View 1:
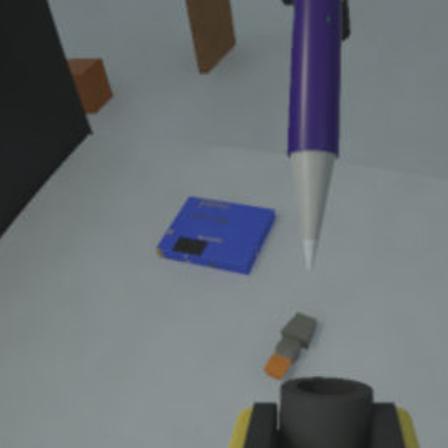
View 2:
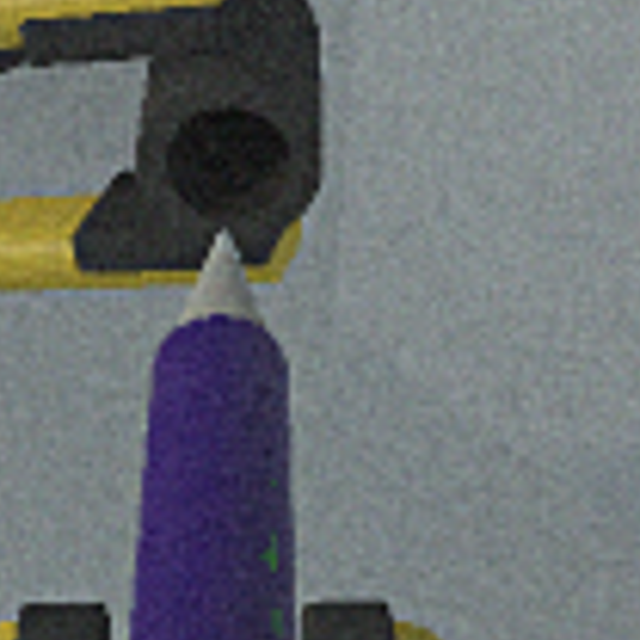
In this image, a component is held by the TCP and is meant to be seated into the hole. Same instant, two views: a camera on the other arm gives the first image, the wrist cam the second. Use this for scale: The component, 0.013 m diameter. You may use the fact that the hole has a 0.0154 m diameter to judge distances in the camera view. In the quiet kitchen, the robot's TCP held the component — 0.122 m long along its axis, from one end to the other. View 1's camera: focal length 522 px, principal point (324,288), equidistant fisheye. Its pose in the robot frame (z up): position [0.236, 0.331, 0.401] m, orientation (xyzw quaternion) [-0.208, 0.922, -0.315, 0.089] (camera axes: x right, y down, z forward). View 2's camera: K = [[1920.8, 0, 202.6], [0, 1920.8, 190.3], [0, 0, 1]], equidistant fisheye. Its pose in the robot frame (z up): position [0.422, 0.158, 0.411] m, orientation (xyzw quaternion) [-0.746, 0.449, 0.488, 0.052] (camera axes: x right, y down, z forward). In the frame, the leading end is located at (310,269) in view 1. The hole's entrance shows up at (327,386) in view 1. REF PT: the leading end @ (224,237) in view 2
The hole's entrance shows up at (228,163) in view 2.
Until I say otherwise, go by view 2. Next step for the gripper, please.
Shift the component 6 mm farther from the camera. Then guide it straight in.
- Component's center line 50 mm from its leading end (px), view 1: (315,75)
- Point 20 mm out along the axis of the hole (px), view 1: (331,307)
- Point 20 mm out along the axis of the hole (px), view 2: (223,243)
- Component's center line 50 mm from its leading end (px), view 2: (216,506)
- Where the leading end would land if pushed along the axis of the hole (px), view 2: (231,121)
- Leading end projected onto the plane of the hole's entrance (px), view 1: (304,384)

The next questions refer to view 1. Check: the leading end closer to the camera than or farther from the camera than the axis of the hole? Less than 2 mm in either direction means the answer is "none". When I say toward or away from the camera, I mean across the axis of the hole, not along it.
none

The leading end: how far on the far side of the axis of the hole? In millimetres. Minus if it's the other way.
1

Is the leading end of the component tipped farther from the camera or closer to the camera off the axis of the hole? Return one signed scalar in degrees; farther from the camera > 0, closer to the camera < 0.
-1

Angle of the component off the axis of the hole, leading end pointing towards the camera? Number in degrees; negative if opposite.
1

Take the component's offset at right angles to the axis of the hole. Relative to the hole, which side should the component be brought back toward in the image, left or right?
Right

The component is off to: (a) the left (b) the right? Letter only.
a
